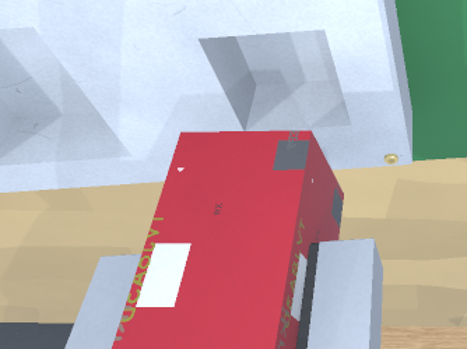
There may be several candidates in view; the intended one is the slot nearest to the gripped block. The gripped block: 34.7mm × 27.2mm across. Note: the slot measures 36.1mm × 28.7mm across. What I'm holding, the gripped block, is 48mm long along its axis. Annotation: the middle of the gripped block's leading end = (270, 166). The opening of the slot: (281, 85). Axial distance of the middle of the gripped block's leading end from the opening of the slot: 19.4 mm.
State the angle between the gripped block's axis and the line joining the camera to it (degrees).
68°
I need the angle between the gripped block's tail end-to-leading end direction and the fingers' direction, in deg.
9°
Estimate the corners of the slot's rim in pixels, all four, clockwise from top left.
(197, 38), (324, 29), (351, 125), (244, 132)
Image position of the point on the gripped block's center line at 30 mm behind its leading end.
(240, 311)
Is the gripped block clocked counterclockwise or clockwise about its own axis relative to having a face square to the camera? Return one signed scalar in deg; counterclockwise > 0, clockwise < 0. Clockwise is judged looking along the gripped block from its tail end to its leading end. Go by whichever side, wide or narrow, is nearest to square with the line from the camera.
21
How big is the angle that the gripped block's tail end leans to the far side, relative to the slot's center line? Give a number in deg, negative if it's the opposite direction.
9
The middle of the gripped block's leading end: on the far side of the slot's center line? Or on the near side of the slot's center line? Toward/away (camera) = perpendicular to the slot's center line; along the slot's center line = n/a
Far side
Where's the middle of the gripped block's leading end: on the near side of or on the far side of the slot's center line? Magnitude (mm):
Far side, 5 mm
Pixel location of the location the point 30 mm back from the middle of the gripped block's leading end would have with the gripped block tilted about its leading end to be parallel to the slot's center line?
(242, 304)
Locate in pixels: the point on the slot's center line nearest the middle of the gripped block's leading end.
(267, 153)
